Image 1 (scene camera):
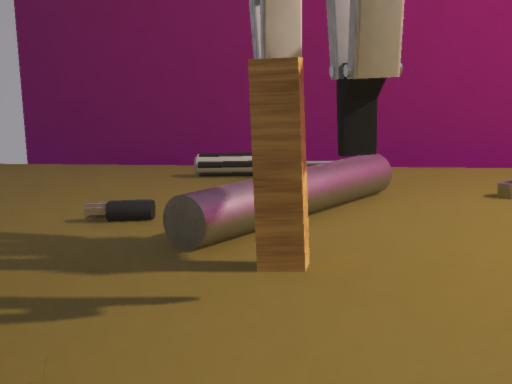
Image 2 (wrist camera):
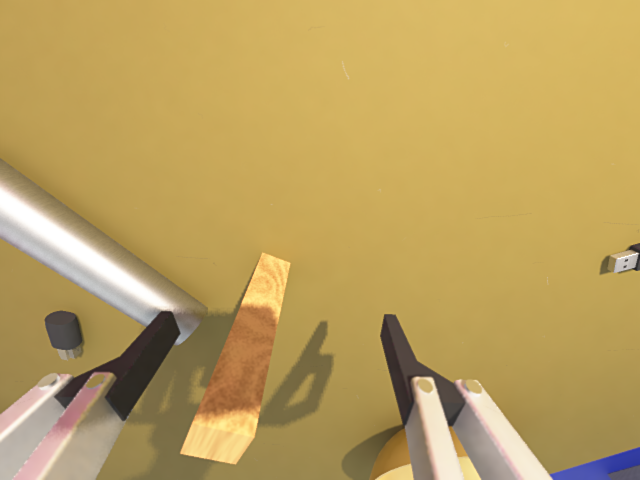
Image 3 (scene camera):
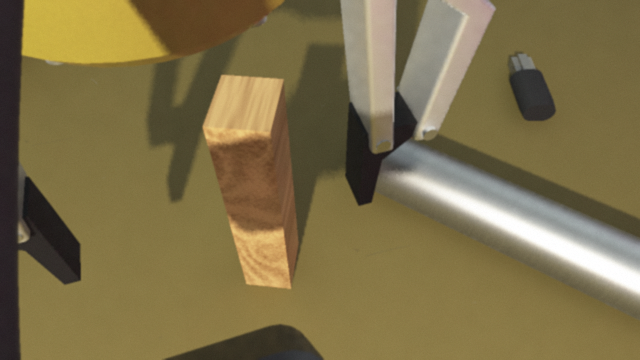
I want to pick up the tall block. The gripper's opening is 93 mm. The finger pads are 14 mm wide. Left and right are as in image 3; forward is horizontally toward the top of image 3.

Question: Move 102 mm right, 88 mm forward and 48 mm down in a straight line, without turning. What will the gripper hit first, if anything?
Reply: The tall block
